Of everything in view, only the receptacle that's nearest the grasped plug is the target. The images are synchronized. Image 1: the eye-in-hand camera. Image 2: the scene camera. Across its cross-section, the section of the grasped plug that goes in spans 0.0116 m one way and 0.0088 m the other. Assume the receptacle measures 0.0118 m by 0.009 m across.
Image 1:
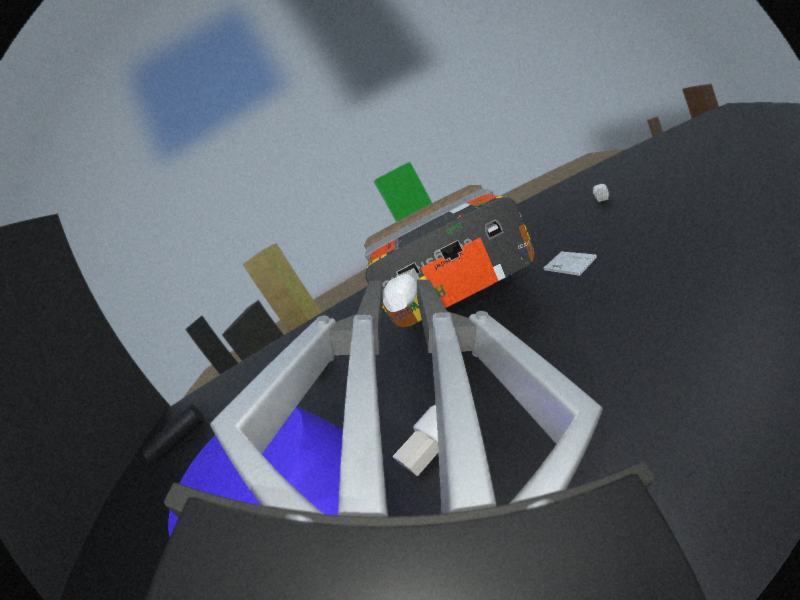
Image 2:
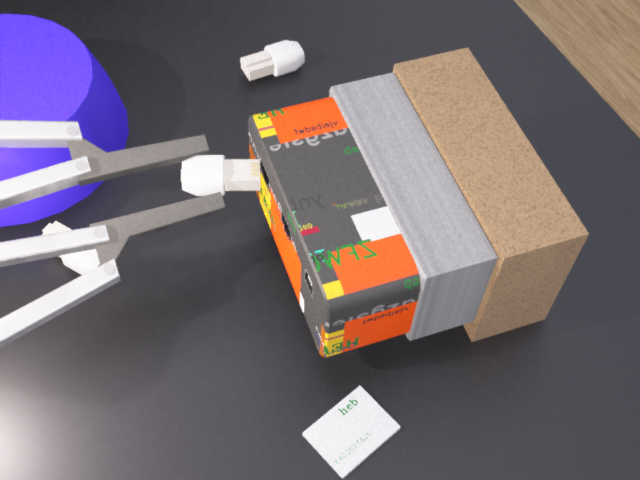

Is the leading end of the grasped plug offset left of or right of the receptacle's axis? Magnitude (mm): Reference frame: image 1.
Left, 0.5 mm
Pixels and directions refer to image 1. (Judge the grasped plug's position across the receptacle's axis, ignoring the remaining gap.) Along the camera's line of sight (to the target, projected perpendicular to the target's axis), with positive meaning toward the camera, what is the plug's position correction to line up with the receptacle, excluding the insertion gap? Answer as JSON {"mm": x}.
{"mm": 1.9}
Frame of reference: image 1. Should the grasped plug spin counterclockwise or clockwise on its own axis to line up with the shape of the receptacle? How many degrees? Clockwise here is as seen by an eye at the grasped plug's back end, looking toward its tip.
0.0°
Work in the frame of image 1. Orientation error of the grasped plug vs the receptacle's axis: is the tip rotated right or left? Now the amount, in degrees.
Right, 15.4°
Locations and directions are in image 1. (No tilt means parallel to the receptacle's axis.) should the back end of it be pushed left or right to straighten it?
right
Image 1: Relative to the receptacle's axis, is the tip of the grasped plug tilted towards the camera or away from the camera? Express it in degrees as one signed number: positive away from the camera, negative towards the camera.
-3.4
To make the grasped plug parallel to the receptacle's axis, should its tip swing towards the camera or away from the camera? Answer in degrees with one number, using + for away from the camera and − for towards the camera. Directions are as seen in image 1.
3.4
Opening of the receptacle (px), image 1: (408, 272)
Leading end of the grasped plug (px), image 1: (408, 276)
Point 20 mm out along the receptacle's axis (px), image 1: (410, 283)
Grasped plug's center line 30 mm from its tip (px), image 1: (396, 299)
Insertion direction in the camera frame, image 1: [-0.03, -0.38, 0.92]
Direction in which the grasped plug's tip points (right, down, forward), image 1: [0.22, -0.46, 0.86]
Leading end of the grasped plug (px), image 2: (260, 174)
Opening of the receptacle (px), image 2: (264, 173)
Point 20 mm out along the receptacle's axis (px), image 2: (219, 184)
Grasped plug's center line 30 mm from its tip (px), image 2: (188, 175)
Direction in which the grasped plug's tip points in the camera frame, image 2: [1.00, -0.02, 0.09]
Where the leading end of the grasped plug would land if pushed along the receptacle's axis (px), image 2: (264, 173)
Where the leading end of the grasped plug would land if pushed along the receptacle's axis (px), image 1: (408, 275)
